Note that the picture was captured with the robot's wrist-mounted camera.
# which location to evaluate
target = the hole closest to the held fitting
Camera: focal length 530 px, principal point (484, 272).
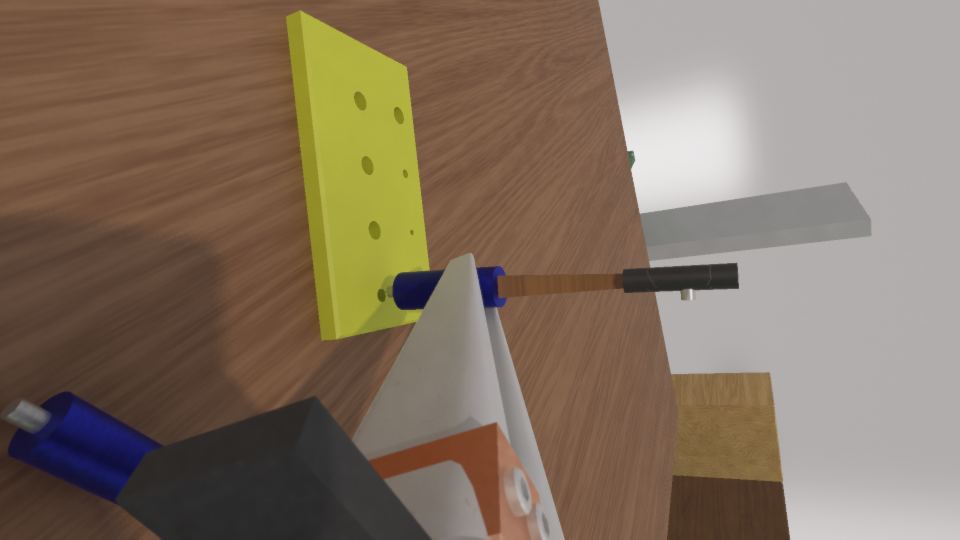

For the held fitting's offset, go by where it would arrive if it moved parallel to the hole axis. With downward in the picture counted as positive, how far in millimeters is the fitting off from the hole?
-1 mm
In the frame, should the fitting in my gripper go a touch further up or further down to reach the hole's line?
down
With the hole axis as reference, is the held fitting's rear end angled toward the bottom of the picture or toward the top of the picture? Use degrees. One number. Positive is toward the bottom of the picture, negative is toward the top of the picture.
+3
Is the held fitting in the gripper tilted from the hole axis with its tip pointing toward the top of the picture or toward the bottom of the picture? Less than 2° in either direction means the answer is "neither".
up
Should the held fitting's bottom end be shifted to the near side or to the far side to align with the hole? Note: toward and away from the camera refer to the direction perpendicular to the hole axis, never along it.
far side
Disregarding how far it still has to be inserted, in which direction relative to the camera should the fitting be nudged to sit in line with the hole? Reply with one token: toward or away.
away
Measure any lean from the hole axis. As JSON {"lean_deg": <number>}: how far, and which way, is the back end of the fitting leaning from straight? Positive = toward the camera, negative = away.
{"lean_deg": -2}
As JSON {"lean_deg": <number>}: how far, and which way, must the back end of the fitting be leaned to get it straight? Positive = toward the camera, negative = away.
{"lean_deg": 2}
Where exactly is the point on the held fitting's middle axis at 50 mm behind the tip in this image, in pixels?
(542, 284)
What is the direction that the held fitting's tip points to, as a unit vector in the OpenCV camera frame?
[-0.91, 0.05, 0.41]
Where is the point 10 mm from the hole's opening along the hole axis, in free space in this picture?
(408, 292)
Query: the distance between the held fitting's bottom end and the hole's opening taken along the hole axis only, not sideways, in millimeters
4 mm
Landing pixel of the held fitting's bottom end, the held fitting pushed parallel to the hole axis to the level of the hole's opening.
(379, 292)
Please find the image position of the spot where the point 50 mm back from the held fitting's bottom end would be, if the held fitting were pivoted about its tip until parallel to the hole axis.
(539, 275)
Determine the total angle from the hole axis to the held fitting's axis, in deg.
4°
